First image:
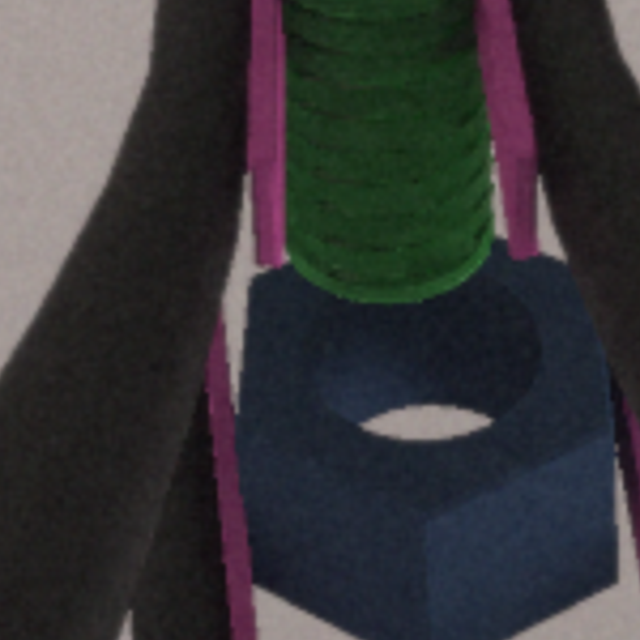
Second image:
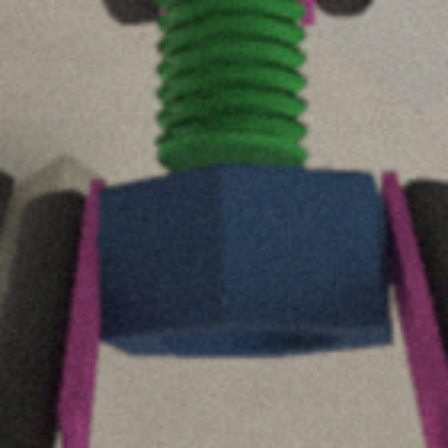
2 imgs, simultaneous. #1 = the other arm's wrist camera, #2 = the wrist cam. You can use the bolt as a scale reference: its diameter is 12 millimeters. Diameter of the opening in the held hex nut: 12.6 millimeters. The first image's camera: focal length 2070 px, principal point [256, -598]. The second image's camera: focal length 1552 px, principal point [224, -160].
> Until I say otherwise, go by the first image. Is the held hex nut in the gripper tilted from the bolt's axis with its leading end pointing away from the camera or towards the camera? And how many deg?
Towards, 1.9°

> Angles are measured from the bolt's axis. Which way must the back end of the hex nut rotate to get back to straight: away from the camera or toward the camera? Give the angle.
Toward the camera, 1.9°

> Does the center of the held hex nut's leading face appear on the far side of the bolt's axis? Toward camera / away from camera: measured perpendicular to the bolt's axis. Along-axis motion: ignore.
No

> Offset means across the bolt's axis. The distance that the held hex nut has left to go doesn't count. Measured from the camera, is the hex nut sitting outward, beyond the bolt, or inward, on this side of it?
Inward

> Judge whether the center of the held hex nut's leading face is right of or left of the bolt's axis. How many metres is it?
Right, 0.0016 m

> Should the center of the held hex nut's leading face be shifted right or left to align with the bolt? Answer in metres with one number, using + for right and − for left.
-0.0016
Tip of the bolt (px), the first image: [387, 234]
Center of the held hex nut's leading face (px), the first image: [421, 345]
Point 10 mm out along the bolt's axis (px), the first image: [394, 385]
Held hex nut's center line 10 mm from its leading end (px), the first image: [431, 492]
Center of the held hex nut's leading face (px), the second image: [245, 194]
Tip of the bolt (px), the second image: [231, 163]
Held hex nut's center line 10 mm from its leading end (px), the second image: [250, 339]
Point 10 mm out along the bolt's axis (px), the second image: [232, 299]
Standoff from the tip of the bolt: 0.0034 m
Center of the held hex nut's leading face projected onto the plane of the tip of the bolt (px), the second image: [245, 147]
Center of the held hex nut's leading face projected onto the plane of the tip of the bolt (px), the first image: [419, 291]

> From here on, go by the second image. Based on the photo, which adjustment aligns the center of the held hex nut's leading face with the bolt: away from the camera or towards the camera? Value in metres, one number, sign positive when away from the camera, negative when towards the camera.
0.0047

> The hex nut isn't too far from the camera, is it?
No, it isn't.
